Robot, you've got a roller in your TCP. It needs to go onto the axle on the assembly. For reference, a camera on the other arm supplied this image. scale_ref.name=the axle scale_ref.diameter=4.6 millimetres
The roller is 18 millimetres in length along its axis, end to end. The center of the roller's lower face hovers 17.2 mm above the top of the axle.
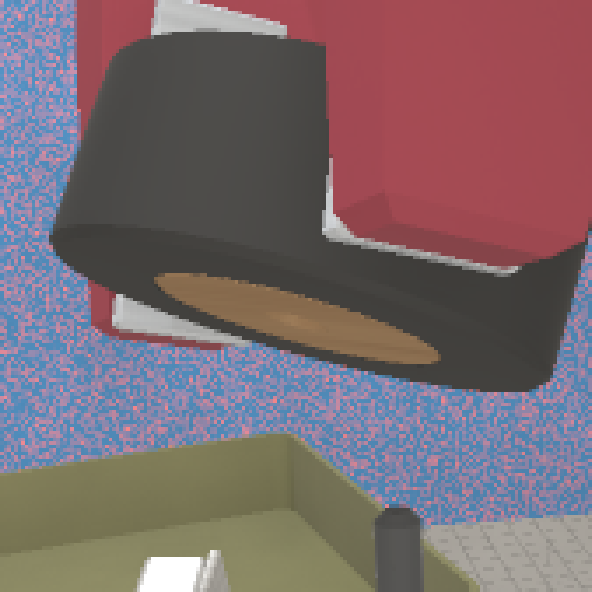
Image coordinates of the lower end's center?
x=296, y=321
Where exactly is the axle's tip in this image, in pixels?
x=397, y=509
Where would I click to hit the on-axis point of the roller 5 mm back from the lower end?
x=311, y=270
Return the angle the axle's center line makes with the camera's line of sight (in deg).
71
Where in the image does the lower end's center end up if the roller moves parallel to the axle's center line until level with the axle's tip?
x=305, y=498
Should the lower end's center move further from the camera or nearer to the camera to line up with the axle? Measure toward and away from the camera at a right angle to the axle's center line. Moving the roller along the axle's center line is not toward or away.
nearer
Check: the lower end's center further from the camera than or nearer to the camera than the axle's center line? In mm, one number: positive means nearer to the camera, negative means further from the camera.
-4.3
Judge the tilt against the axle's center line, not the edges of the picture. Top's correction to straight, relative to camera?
20° toward the camera.
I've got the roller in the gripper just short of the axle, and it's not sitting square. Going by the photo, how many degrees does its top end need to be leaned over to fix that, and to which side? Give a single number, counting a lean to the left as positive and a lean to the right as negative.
17°
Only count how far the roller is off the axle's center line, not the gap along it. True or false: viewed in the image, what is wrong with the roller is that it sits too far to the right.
False
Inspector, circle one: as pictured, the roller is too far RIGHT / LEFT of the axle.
Left
